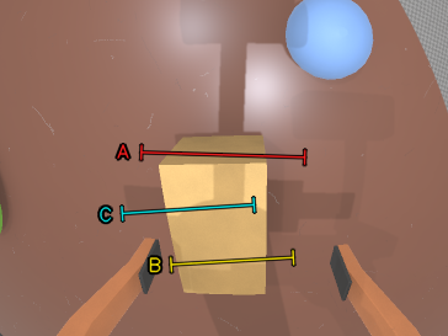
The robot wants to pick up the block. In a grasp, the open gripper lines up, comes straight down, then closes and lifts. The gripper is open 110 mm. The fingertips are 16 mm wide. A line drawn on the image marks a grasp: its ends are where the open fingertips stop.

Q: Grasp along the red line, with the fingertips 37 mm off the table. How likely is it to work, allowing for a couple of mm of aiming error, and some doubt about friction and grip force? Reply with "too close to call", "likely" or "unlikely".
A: likely
